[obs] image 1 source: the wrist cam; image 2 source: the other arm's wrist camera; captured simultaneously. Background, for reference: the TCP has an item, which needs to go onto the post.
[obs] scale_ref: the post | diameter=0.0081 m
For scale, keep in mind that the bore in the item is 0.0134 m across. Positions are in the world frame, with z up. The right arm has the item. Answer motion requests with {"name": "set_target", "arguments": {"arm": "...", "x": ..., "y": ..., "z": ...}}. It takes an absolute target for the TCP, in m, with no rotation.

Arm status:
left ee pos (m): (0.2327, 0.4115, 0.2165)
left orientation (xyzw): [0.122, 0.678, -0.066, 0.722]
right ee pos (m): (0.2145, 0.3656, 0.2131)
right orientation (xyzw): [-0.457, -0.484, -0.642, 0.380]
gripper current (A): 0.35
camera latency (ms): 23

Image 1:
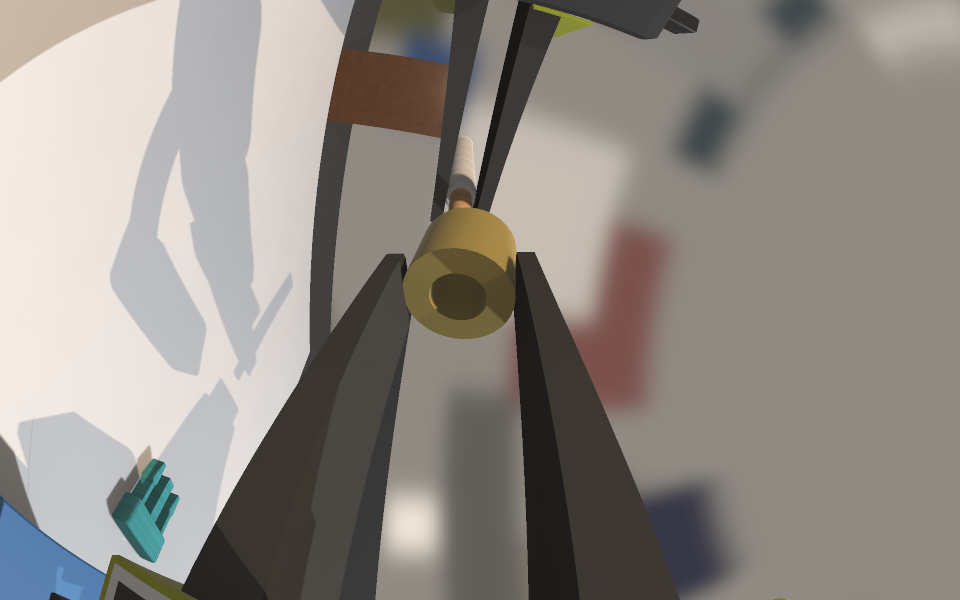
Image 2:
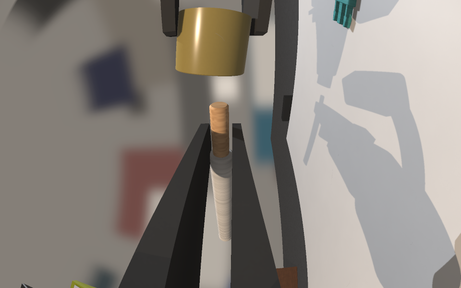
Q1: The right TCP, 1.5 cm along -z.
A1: {"name": "set_target", "arguments": {"arm": "right", "x": 0.2145, "y": 0.3656, "z": 0.1981}}

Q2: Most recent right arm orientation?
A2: [-0.457, -0.484, -0.642, 0.380]
